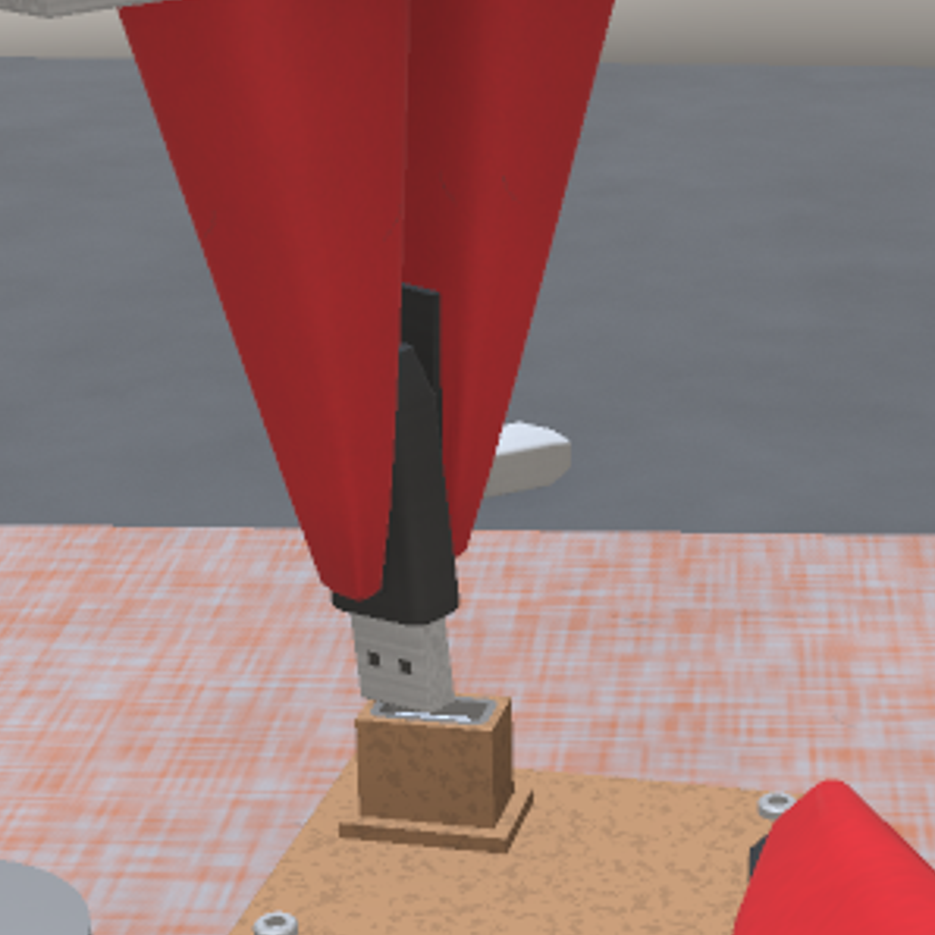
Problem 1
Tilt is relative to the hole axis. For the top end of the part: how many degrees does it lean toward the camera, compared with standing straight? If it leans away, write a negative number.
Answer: -3.0°
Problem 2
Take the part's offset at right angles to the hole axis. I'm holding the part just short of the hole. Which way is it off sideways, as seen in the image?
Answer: Left.
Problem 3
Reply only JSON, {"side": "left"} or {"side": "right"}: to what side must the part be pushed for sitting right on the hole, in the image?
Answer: {"side": "right"}
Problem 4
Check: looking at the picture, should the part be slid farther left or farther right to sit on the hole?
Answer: Farther right
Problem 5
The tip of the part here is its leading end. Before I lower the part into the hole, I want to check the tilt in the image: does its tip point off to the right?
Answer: Yes
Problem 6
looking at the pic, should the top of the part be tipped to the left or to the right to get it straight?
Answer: right
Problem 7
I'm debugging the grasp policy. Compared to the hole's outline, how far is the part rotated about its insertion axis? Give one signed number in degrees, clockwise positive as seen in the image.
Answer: 26.8°
